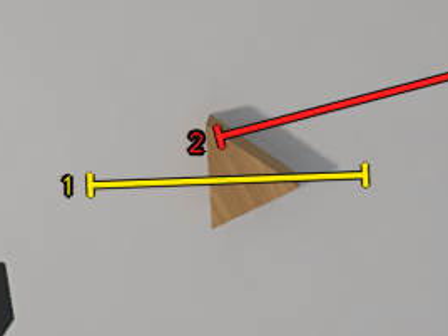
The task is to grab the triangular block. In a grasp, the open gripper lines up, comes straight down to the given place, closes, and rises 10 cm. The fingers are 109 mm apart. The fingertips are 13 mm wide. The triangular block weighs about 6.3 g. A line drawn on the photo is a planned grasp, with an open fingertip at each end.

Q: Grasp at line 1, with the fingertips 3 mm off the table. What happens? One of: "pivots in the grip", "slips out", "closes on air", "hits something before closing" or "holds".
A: holds
